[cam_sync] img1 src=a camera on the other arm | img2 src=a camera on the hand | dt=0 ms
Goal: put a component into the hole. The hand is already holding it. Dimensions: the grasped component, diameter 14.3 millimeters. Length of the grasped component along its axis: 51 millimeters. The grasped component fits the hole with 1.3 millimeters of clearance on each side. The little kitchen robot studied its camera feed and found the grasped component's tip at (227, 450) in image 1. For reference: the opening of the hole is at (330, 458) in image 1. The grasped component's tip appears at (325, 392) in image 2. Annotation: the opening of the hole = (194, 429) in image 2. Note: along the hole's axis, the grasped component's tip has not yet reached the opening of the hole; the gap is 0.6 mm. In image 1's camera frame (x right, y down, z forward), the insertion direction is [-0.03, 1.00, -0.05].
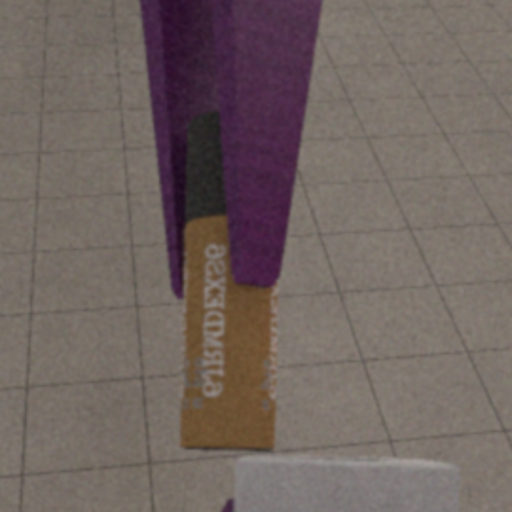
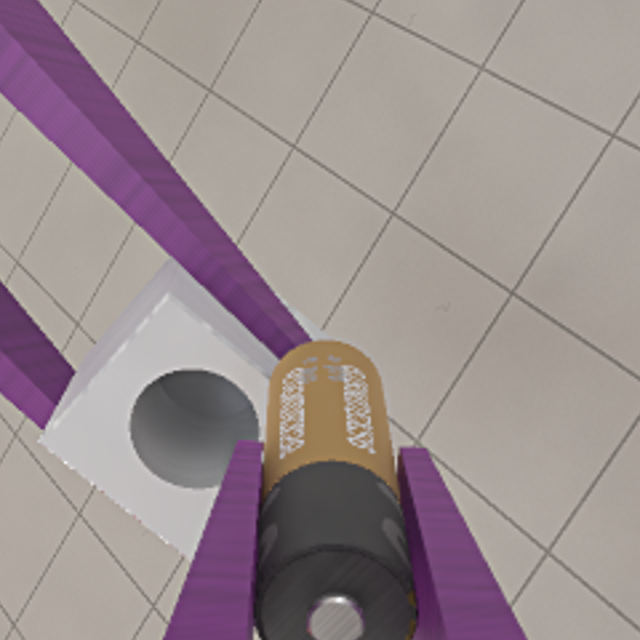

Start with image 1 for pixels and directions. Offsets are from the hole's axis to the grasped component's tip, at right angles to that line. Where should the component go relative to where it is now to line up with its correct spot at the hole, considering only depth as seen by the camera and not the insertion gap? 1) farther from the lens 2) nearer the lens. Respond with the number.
2
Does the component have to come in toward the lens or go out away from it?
in
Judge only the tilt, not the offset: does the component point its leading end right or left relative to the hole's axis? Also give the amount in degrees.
1° right
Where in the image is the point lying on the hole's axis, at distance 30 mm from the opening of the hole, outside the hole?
(336, 245)
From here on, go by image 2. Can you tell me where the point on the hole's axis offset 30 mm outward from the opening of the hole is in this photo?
(163, 547)
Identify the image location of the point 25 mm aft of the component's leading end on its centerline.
(329, 483)
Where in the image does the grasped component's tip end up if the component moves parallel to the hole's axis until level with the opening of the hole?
(325, 390)
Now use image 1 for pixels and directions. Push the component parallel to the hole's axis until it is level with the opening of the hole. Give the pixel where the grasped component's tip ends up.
(227, 453)
